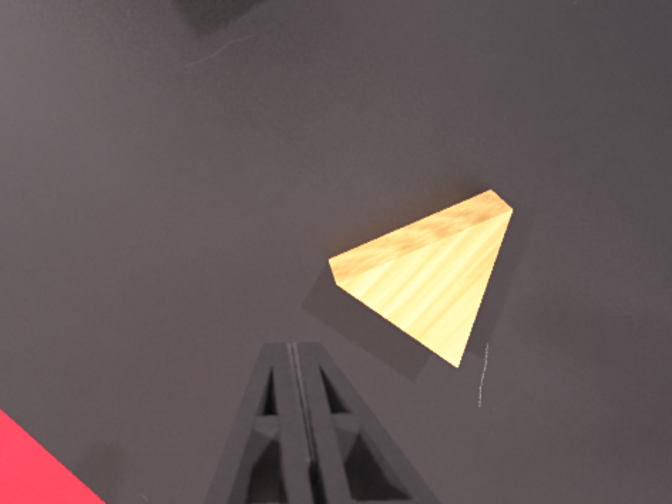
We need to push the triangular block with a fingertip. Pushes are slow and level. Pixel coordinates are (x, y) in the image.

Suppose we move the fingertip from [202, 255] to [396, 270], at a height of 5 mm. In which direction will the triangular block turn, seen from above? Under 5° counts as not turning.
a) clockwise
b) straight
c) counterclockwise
b
